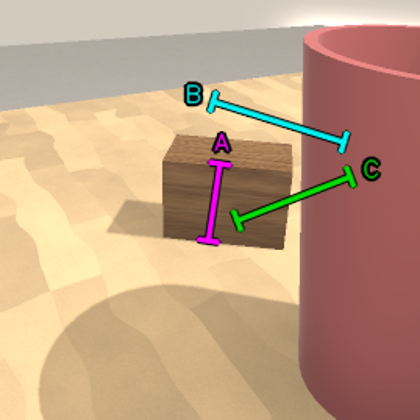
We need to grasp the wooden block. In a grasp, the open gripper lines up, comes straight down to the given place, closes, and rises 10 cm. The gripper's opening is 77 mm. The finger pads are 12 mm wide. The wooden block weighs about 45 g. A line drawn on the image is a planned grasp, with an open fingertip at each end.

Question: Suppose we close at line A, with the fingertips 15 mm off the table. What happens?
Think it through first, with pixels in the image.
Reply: Open fingertips: (208, 240) and (219, 163)
Way in: clear.
The fingers overlap it by 26 mm from their tips.
Width at the pads: 32 mm
Once gripped, the pads press on it head-on.
Weight: about 45 g
Center of mass: (228, 190), 6 mm horizontally from the middle of where it's gripped
The pads can hold that.
Answer: It's held firmly, and lifts cleanly.
